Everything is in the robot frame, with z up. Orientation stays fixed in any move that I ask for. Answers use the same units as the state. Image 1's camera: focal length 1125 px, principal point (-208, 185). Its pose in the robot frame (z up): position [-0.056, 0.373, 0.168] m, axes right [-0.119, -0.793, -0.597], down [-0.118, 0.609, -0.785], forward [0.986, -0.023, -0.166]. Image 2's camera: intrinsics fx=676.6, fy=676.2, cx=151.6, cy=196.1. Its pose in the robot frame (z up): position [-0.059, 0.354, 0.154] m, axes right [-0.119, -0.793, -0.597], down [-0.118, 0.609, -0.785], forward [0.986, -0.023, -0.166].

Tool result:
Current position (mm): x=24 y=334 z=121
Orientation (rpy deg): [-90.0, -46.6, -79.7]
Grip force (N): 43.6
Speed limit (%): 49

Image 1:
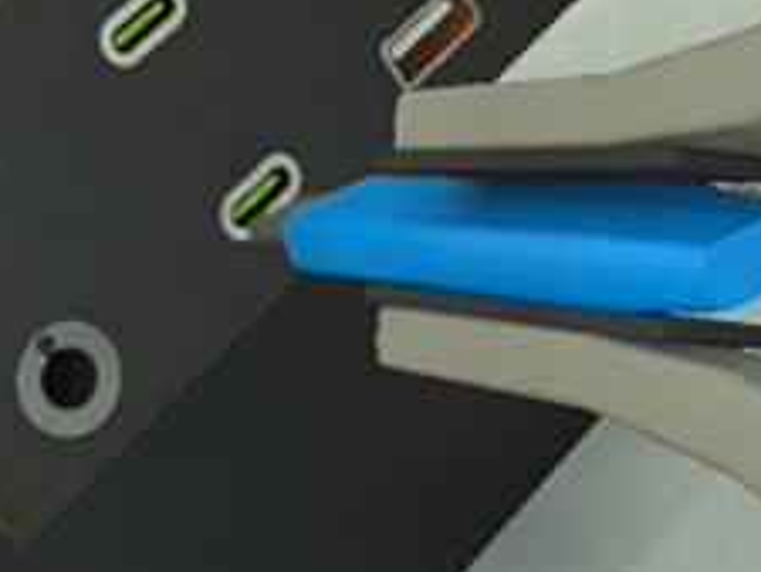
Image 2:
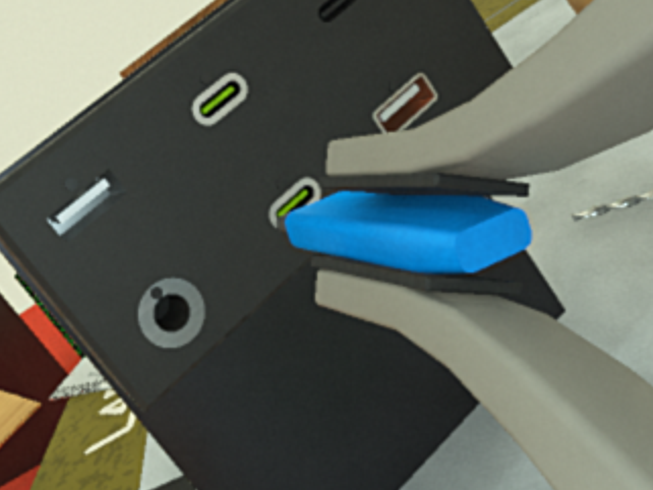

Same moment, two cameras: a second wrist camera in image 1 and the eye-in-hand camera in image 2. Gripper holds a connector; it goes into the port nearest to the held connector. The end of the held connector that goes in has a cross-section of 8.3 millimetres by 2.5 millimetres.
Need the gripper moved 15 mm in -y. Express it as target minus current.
x=0 y=-15 z=0
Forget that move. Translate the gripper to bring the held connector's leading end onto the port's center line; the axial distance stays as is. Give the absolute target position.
x=25 y=330 z=121
